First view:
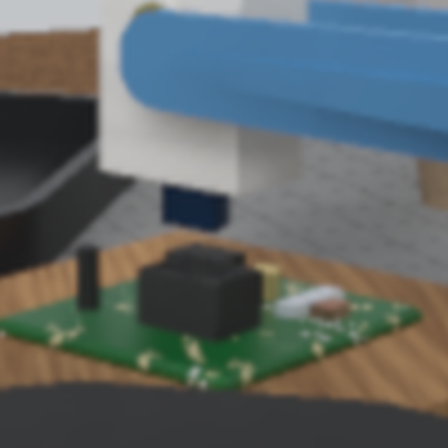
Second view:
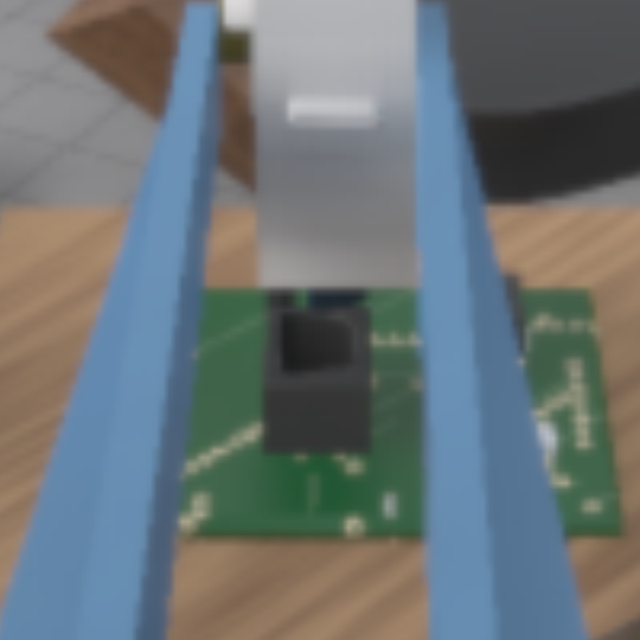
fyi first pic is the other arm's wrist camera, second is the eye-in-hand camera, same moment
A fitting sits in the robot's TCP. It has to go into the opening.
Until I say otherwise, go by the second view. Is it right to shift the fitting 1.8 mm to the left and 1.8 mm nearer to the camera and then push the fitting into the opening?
Yes. It's already straight, so go ahead.
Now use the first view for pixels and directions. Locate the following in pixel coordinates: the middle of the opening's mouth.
(200, 267)
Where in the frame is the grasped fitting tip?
(199, 225)
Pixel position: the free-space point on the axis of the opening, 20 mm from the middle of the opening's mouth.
(203, 100)
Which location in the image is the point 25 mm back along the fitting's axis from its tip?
(202, 15)
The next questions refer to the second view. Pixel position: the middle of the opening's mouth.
(317, 342)
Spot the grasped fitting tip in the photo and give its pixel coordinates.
(338, 285)
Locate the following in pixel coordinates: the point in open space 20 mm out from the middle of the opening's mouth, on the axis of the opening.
(314, 133)
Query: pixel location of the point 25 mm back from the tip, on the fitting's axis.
(336, 17)
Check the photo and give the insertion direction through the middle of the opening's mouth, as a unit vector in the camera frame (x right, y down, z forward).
[0.00, 0.90, 0.45]
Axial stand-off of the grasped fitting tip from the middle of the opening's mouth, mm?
4.5 mm
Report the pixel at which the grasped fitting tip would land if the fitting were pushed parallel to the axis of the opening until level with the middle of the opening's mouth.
(338, 330)
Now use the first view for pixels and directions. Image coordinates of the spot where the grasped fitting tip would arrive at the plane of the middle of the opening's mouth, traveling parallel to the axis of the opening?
(198, 261)
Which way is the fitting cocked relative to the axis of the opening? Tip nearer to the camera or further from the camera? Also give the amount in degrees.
0°
